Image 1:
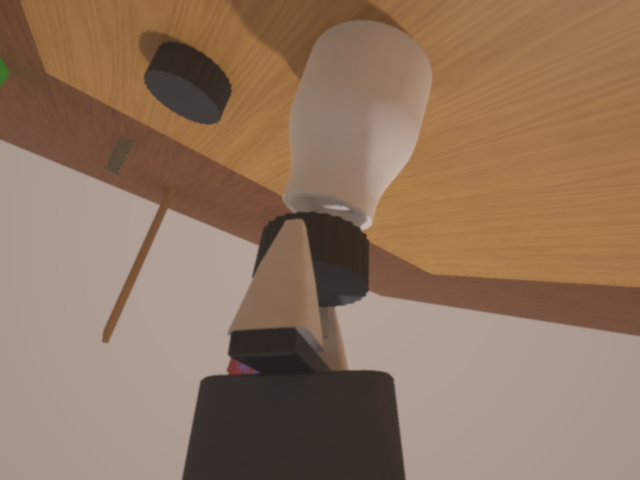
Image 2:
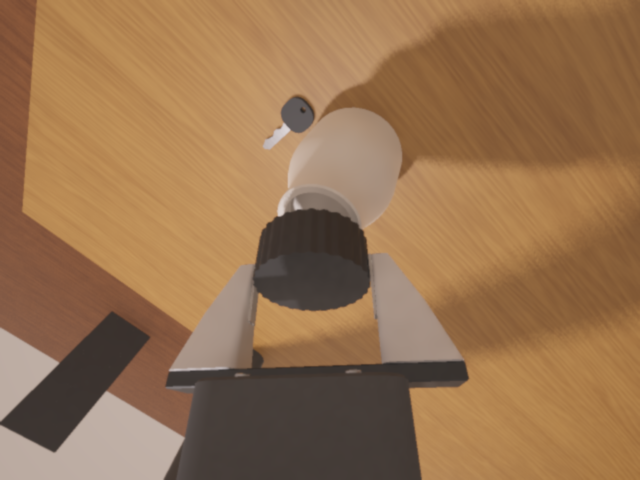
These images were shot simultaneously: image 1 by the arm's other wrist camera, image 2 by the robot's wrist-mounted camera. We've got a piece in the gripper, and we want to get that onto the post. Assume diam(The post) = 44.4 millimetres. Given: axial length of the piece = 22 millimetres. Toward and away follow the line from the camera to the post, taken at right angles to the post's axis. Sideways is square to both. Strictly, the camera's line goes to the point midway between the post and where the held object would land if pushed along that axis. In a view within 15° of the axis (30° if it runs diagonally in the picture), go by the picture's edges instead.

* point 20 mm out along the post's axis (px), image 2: (304, 249)
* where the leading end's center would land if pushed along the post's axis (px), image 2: (323, 225)
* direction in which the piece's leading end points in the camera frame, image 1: [0.10, -0.85, 0.52]
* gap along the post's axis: 16 mm
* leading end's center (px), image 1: (315, 243)
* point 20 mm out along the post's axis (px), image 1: (313, 252)
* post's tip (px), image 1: (326, 213)
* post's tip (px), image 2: (317, 224)
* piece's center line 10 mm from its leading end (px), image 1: (313, 262)
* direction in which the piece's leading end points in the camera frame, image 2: [0.02, -0.79, 0.61]
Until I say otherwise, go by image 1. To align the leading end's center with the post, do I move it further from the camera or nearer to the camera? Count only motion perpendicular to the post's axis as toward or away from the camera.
further
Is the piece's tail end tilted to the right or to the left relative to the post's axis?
right
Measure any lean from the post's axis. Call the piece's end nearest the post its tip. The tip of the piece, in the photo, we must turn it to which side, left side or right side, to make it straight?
right
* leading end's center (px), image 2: (313, 245)
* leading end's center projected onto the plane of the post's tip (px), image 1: (325, 211)
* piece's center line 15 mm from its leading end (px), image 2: (312, 272)
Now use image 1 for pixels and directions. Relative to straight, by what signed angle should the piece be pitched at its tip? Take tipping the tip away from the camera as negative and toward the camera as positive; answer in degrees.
+18.2°
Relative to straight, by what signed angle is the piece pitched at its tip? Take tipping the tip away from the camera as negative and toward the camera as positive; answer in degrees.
-18.2°
